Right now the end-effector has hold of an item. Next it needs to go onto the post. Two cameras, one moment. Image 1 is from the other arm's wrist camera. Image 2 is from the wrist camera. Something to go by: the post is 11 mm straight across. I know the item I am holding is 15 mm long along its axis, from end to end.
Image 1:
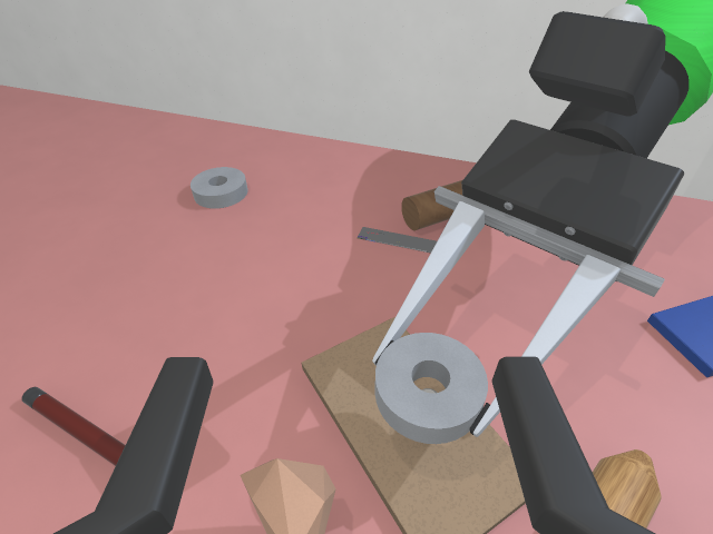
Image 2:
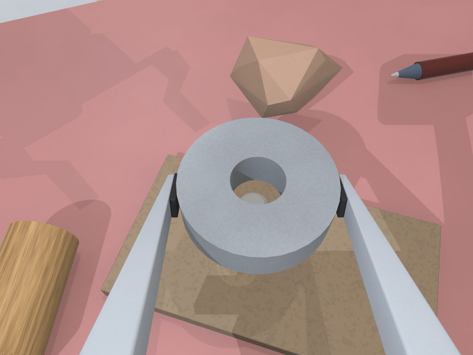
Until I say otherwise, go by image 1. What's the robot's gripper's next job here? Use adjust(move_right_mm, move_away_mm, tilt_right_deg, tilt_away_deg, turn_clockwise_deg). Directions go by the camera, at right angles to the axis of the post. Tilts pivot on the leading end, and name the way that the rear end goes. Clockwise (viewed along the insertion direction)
adjust(0.8, -0.7, 0, 0, 0)
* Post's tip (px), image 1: (429, 396)
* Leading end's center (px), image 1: (428, 392)
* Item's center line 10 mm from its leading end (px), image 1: (430, 381)
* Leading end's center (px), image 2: (256, 201)
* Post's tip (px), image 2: (253, 203)
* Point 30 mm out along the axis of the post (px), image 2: (256, 154)
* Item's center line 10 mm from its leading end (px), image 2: (257, 187)
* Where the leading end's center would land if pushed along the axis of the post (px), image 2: (256, 204)
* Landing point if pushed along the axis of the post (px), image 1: (427, 394)
